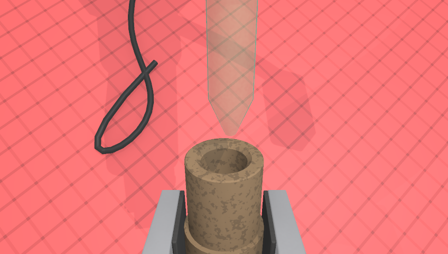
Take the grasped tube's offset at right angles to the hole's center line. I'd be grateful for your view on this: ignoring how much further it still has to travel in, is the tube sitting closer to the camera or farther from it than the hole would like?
closer

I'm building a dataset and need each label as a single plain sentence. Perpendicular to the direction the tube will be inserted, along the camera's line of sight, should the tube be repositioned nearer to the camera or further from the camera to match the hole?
It should be repositioned further from the camera.

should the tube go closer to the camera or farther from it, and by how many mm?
farther from the camera, 6 mm

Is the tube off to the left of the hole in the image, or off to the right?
It's off to the right.
